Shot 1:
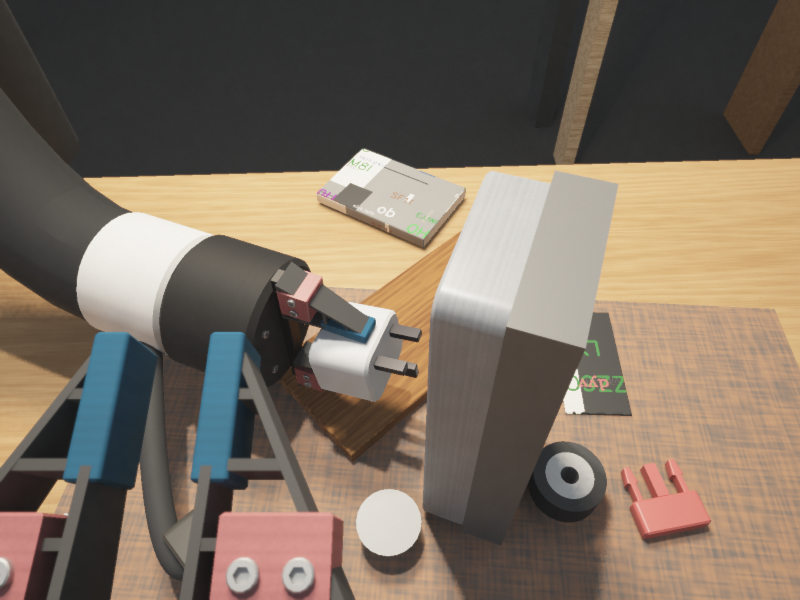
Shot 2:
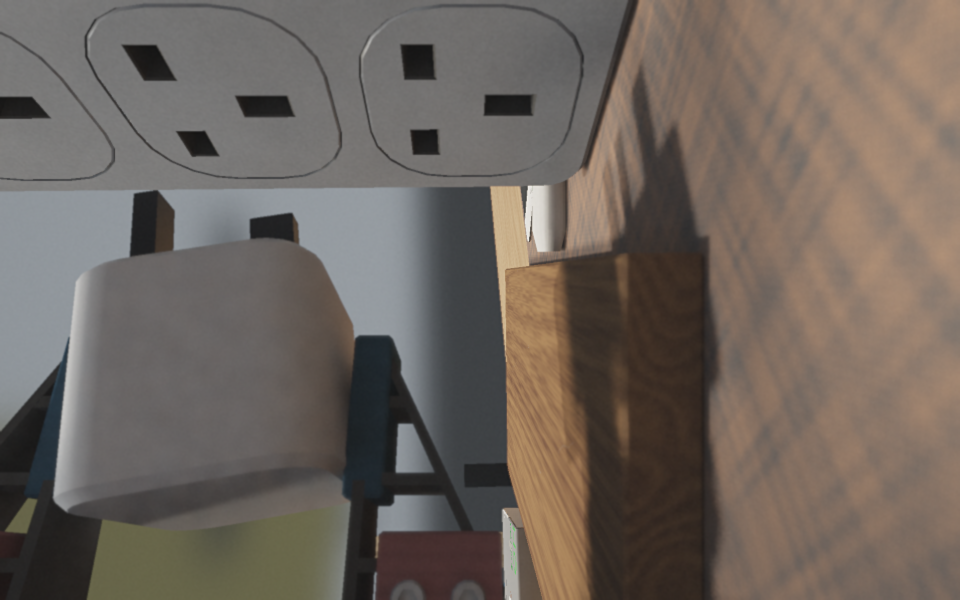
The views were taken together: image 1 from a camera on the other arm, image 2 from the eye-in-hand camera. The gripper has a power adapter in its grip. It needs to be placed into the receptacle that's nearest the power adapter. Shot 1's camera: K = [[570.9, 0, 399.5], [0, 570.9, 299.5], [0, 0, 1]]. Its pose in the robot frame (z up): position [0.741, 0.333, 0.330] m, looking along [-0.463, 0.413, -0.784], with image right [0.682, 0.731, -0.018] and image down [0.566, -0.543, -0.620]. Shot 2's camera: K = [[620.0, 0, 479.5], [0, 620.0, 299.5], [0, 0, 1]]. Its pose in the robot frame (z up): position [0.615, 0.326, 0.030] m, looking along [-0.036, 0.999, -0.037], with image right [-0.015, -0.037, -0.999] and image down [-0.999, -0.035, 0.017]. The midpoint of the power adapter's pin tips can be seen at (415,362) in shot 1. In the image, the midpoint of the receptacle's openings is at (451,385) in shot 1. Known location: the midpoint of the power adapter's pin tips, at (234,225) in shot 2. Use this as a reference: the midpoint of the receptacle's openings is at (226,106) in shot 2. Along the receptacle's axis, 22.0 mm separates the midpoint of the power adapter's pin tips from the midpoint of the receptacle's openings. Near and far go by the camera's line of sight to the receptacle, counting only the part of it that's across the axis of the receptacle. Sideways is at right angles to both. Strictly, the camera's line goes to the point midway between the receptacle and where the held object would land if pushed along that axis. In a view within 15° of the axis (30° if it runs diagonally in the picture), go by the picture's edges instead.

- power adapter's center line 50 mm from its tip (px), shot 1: (331,344)
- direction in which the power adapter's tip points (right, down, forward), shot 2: [-0.17, -0.90, 0.41]
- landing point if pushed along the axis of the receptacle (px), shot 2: (248,132)
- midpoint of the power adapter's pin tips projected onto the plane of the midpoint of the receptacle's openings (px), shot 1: (455,375)

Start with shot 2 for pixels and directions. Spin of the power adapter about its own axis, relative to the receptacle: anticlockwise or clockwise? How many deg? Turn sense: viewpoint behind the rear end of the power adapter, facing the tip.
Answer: anticlockwise, 1.6°

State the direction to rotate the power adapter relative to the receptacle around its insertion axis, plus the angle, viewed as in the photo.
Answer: clockwise, 1.6°

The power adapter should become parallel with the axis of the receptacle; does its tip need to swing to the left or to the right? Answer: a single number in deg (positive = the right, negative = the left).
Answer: 7.5

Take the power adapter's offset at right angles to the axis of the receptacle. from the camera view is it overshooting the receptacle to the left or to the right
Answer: to the right

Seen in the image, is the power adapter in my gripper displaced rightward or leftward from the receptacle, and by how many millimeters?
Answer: Rightward, 4.7 mm

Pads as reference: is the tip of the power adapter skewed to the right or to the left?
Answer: left

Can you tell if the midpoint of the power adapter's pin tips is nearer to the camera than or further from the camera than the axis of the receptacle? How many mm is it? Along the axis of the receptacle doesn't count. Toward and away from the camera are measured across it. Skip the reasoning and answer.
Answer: further, 6.1 mm

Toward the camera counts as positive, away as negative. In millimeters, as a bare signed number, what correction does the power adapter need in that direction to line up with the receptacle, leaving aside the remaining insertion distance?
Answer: 6.1

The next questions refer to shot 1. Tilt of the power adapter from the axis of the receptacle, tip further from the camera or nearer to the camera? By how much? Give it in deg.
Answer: nearer, 7.1°

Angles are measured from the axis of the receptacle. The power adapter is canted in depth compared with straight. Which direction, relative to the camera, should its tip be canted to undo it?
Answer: Away from the camera
